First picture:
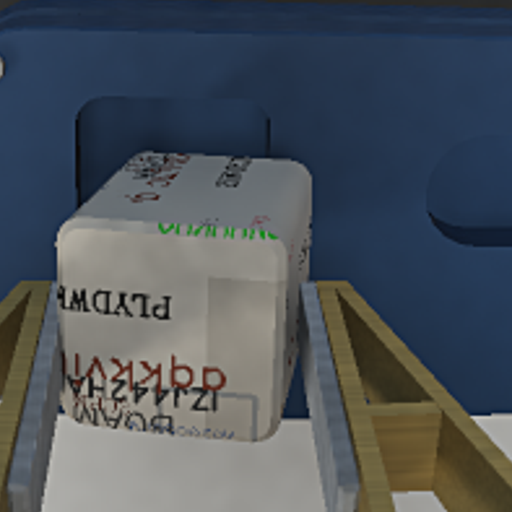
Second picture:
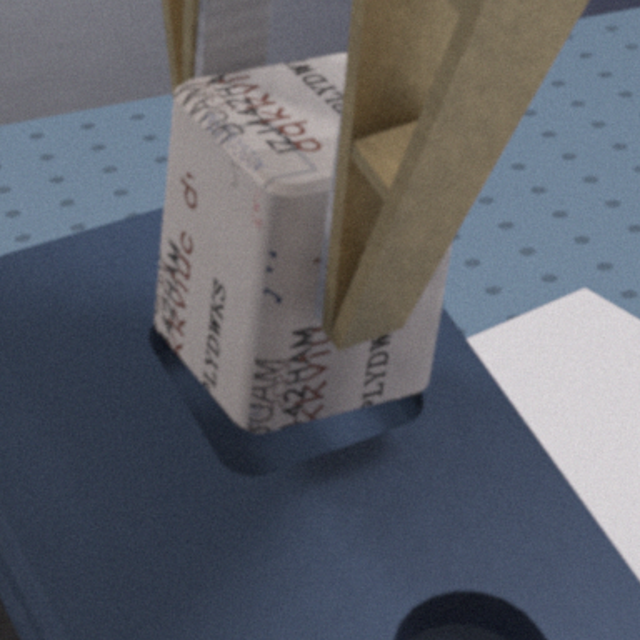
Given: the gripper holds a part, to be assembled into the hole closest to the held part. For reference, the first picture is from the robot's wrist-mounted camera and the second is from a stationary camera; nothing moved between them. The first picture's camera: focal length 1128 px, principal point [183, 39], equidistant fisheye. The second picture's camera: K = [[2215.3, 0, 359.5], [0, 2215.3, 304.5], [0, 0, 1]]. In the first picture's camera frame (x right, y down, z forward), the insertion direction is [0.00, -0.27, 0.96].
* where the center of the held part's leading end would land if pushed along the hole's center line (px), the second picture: [282, 414]
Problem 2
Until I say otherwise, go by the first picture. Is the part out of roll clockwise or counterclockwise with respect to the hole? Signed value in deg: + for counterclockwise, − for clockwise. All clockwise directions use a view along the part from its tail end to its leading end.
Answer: 1.3
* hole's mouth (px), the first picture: [171, 188]
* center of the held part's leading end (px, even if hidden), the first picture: [217, 244]
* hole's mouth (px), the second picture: [285, 368]
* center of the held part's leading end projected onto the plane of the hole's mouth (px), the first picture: [215, 212]
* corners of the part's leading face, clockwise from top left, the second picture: [155, 324], [324, 285], [426, 390], [250, 437]
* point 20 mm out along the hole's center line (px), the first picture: [170, 253]
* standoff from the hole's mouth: 10.2 mm
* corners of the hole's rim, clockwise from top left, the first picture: [75, 95], [272, 100], [262, 275], [77, 270]
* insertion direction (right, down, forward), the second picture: [-0.11, 0.67, 0.73]
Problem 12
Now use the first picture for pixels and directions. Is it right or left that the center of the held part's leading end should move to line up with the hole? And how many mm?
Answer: 6.0 mm left
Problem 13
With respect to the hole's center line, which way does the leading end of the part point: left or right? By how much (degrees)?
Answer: 11.0° right
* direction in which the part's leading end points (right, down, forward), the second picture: [-0.12, 0.82, 0.55]
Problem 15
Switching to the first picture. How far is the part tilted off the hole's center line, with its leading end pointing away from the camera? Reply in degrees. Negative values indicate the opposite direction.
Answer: 8.1
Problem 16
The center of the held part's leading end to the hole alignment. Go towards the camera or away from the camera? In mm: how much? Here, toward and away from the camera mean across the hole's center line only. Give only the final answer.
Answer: 3.8 mm towards
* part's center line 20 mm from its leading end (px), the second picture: [309, 207]
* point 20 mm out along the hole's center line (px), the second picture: [299, 253]
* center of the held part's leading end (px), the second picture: [289, 357]
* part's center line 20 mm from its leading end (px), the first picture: [188, 298]
